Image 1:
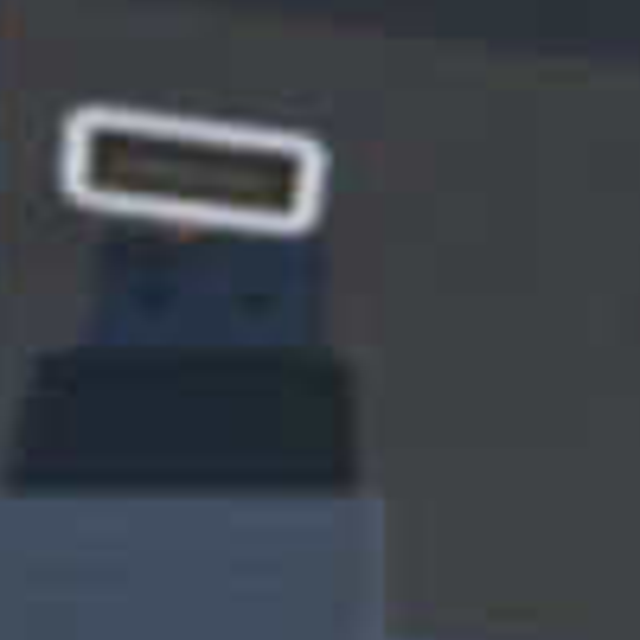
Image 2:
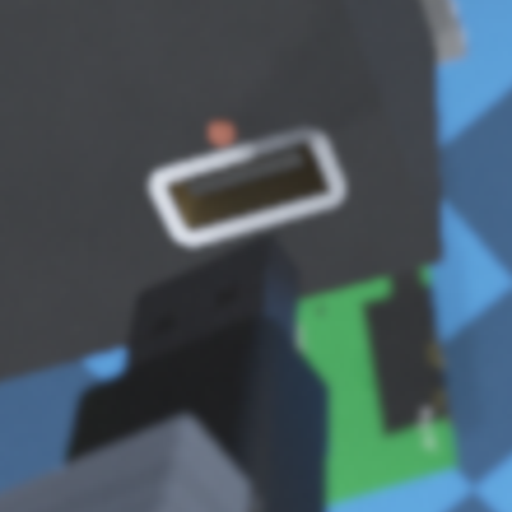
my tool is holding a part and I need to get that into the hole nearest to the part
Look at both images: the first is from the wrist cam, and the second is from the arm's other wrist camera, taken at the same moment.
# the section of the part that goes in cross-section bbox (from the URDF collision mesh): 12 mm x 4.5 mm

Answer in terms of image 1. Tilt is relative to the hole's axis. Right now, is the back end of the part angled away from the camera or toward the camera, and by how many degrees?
Toward the camera, 4 degrees

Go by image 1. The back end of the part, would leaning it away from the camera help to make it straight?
Yes

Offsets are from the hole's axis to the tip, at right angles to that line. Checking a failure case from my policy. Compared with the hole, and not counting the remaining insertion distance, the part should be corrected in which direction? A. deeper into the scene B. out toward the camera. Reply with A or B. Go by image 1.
A

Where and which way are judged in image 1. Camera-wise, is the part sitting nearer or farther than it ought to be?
nearer

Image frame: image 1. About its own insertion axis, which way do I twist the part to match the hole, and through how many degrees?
Clockwise, through 10 degrees.

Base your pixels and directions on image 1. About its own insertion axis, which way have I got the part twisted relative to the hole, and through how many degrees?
Counterclockwise, through 10 degrees.

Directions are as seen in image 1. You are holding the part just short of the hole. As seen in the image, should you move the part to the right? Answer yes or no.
No

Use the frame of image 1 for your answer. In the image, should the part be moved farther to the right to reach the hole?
No
